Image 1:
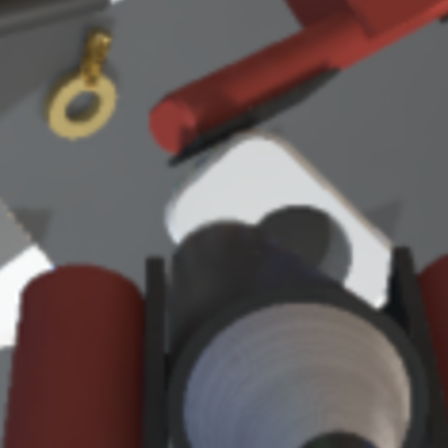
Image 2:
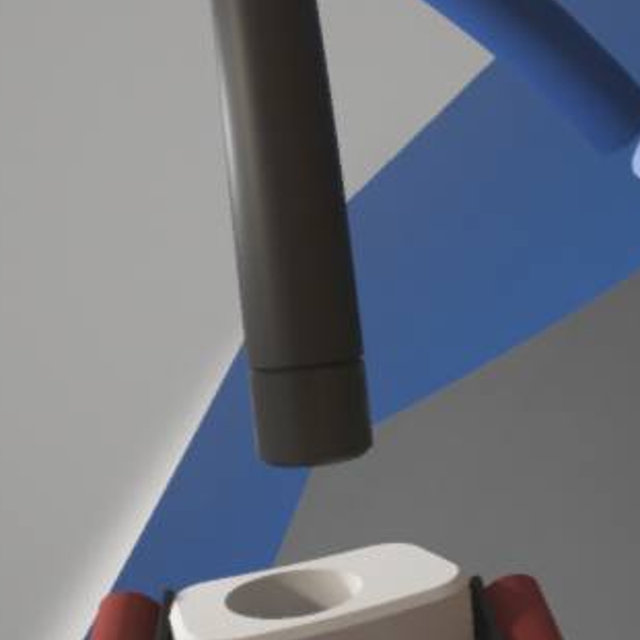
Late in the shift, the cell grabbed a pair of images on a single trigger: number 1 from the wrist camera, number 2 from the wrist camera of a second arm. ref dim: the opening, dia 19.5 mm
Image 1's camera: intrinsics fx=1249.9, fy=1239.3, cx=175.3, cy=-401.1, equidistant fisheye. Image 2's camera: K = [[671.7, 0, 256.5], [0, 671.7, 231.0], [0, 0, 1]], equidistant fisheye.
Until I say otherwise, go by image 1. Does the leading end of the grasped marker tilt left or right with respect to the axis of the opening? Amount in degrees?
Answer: Left, 1°
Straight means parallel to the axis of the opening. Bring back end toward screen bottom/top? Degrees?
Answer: Toward screen bottom, 3°
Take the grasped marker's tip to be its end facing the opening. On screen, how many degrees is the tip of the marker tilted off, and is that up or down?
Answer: 3°, down
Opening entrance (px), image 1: (297, 256)
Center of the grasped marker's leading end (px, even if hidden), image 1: (225, 270)
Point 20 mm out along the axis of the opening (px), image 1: (307, 271)
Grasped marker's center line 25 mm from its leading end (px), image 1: (233, 284)
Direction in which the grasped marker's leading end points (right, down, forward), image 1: [0.00, 0.44, 0.90]
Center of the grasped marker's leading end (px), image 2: (315, 455)
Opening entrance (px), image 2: (293, 592)
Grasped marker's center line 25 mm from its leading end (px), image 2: (298, 295)
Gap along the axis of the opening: 17.7 mm
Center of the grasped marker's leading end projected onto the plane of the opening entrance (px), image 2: (330, 561)
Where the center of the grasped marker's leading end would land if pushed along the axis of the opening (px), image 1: (223, 258)
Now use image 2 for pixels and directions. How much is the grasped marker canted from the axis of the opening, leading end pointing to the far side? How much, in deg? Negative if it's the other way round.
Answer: 2
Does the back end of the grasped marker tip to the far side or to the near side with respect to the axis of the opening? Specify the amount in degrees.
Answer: Near side, 2°
